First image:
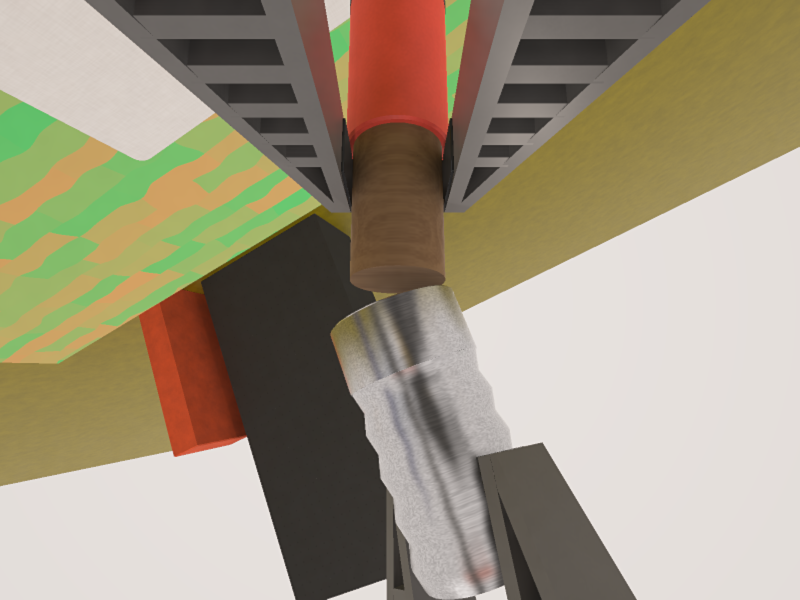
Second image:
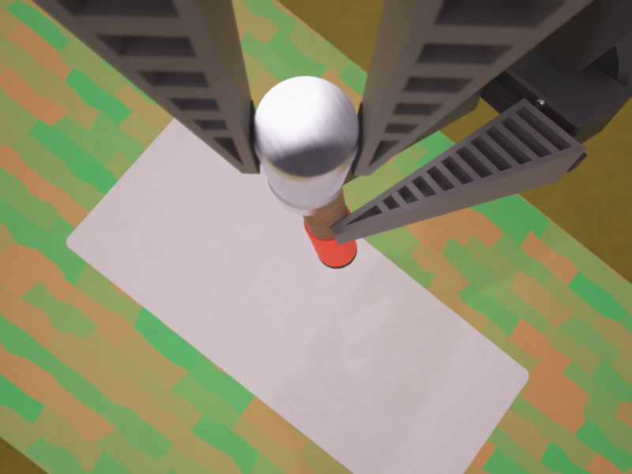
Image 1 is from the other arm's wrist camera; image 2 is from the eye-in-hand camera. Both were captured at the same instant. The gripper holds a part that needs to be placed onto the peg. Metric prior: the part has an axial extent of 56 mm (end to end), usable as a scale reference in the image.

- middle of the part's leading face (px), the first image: (391, 313)
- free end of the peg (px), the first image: (397, 280)
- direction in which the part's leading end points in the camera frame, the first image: [-0.35, -0.91, 0.24]
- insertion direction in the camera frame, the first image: [0.00, -0.97, 0.24]
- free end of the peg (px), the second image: (316, 187)
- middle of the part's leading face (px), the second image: (305, 180)
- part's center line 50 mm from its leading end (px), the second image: (306, 135)
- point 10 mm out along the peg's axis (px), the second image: (312, 175)
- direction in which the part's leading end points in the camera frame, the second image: [-0.03, 0.08, 1.00]
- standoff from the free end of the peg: 7.0 mm
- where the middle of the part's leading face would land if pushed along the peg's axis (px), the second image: (309, 188)
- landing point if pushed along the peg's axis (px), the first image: (392, 284)
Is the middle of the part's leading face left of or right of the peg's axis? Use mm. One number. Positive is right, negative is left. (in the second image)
-3.4
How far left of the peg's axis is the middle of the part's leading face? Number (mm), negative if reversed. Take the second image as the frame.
3.4
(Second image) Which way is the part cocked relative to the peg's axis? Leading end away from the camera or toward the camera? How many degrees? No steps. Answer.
away, 20°
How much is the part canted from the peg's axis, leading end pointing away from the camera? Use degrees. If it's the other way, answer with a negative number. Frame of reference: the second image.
20
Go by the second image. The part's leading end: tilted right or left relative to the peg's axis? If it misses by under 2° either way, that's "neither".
left
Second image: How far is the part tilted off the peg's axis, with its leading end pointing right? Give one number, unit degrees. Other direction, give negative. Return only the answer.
-6
